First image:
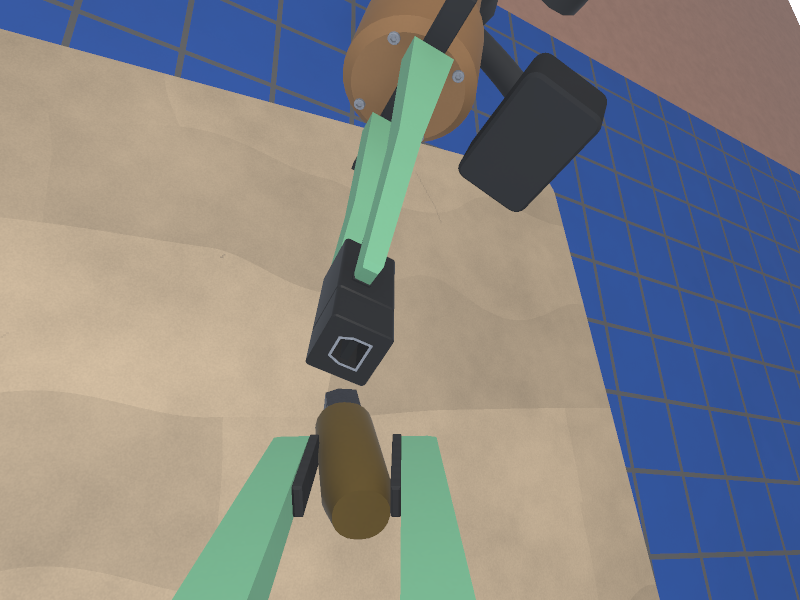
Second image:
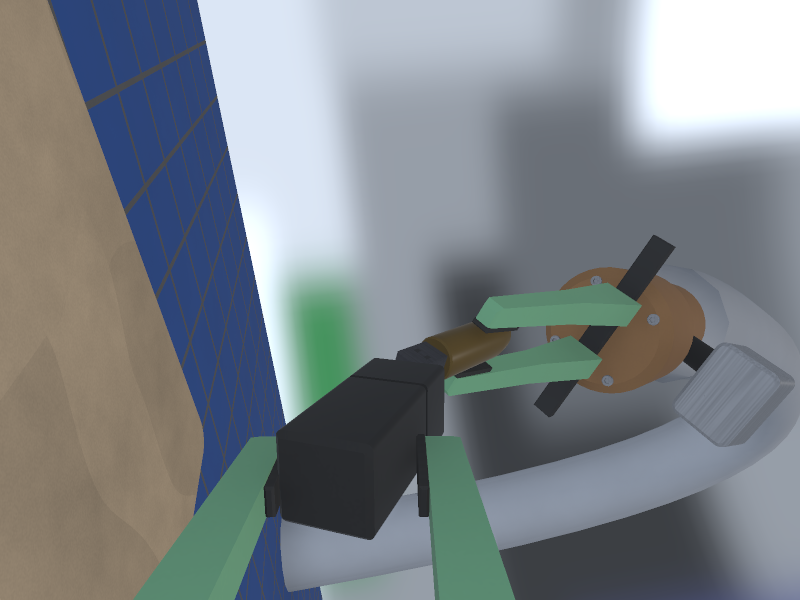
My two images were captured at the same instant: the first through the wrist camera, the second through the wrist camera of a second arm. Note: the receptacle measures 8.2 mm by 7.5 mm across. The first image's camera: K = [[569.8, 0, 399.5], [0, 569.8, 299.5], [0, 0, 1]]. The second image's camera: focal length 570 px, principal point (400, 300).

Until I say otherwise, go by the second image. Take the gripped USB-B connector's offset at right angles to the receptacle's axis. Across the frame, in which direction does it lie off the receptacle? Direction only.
left
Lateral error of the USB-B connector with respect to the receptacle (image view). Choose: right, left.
Left
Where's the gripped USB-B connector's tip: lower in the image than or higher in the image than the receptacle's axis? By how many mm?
Higher, 1.2 mm
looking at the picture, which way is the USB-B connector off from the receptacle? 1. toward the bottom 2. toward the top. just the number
2
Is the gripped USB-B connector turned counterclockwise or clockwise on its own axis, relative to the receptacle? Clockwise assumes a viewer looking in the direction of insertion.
Counterclockwise
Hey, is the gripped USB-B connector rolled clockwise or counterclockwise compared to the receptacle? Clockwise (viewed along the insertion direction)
Counterclockwise
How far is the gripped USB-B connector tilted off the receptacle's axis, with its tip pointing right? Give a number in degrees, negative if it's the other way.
-21
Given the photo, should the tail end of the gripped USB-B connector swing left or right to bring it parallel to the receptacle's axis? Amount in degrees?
Left, 21°
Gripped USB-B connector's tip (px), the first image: (339, 403)
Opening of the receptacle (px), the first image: (349, 352)
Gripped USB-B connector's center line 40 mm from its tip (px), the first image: (358, 498)
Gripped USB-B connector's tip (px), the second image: (404, 370)
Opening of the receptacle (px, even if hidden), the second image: (407, 396)
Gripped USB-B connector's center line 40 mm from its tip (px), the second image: (489, 337)
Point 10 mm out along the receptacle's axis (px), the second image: (421, 381)
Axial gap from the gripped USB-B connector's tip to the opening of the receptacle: 13.2 mm
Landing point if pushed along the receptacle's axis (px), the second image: (385, 388)
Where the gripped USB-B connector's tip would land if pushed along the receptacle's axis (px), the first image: (343, 368)
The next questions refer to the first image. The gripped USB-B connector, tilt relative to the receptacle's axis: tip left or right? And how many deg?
Left, 8°
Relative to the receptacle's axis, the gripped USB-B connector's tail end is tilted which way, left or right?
Right
